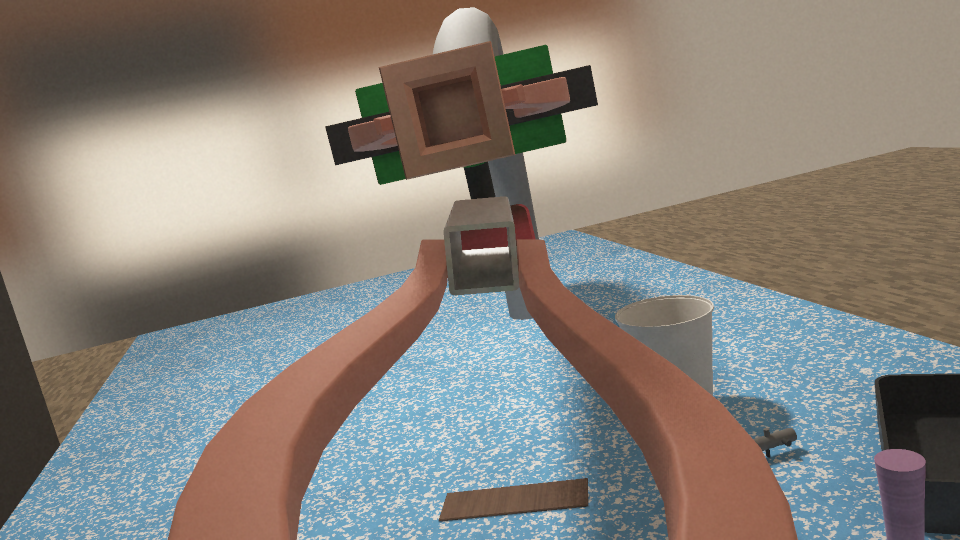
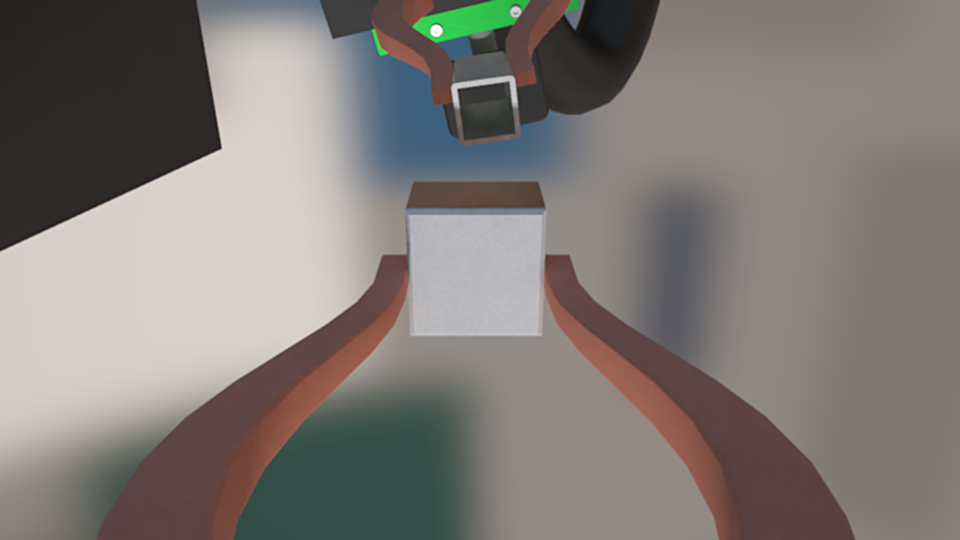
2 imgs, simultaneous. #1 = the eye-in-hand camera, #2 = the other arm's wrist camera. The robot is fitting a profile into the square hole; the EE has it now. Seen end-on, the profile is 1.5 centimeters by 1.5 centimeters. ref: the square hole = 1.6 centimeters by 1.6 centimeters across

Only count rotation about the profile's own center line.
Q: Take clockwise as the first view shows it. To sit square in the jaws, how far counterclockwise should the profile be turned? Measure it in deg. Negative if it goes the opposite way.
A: -5

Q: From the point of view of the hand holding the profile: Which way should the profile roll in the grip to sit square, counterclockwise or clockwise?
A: clockwise
